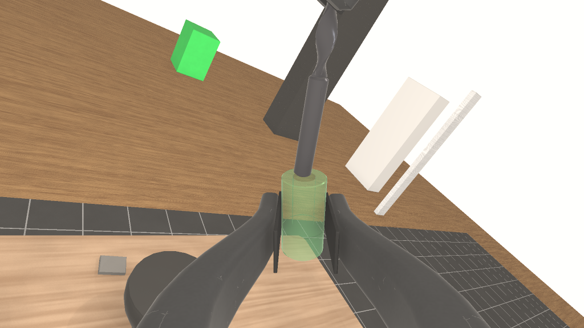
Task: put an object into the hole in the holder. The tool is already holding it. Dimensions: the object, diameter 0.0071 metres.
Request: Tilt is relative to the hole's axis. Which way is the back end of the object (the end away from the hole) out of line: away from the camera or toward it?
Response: Toward it
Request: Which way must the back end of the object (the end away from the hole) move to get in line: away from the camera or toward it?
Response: Away from the camera
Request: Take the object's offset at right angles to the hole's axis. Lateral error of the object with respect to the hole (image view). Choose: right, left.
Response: Left
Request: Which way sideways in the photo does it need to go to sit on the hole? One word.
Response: right
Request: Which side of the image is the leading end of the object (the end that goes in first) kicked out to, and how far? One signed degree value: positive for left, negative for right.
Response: 7°
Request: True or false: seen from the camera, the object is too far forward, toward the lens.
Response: False
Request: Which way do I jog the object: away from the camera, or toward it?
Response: toward
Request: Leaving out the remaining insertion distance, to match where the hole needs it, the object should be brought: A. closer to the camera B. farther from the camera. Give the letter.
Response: A
